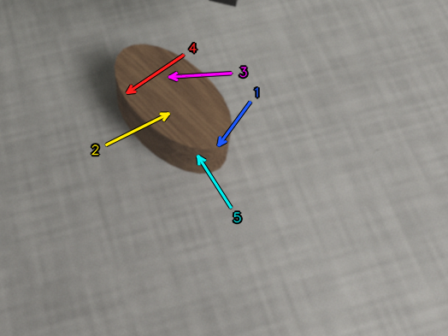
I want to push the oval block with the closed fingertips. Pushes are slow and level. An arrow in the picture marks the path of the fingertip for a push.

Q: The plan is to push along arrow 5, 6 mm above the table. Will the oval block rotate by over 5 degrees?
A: No.
